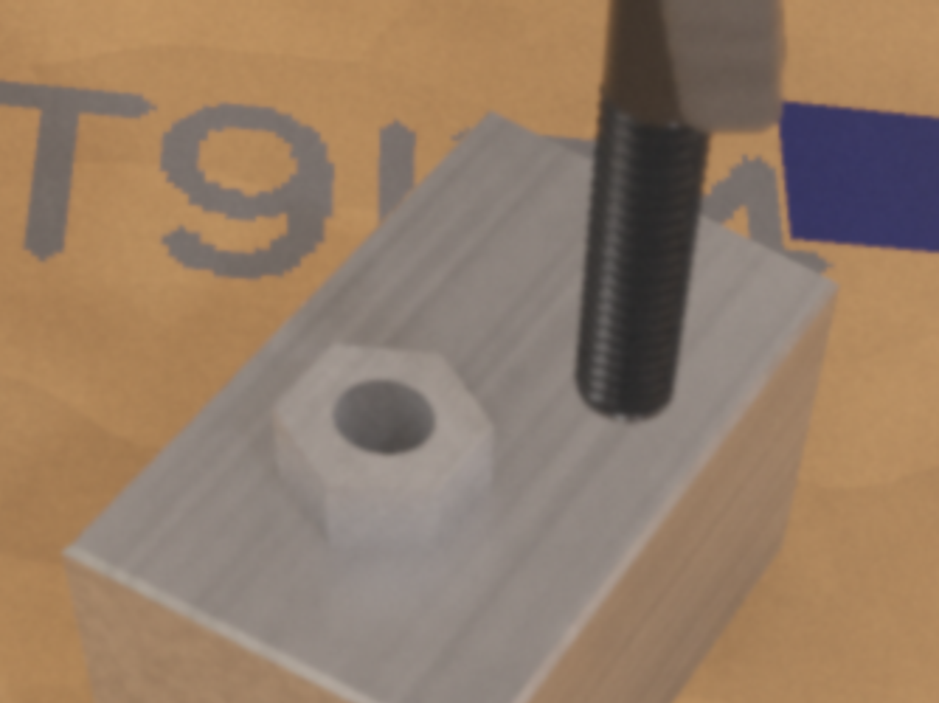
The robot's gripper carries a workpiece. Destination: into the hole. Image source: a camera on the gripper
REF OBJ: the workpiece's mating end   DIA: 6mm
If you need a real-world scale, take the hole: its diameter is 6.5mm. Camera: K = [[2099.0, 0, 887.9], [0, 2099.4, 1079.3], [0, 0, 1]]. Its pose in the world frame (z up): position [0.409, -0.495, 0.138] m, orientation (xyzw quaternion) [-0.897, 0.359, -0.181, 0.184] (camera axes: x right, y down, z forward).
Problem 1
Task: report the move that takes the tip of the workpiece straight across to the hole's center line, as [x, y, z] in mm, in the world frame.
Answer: [-5.8, 14.7, 0.0]
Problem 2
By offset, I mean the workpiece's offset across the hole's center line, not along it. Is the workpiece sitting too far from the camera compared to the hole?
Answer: No
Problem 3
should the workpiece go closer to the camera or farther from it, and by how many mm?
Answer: farther from the camera, 6.7 mm
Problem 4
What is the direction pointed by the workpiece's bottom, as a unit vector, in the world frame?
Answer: [0.01, 0.01, -1.00]
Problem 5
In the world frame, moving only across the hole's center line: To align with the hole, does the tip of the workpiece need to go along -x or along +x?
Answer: -x
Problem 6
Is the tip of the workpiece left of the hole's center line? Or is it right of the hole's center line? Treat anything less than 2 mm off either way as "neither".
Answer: Right
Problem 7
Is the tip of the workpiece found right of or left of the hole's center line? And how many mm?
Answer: 14.3 mm right
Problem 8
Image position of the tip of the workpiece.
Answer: (624, 387)
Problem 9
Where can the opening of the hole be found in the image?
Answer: (384, 417)
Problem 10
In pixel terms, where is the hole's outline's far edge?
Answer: (387, 379)
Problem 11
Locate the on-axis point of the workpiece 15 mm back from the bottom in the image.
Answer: (648, 179)
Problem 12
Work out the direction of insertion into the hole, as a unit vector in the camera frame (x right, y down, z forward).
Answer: [-0.19, 0.46, 0.87]
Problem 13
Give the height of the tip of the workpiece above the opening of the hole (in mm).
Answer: 11.2
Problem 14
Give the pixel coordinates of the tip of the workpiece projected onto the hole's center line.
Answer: (381, 278)
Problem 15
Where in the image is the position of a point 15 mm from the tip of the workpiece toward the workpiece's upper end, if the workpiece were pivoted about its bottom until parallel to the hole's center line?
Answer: (647, 176)
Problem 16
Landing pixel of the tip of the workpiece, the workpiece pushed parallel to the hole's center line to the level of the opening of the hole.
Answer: (609, 519)
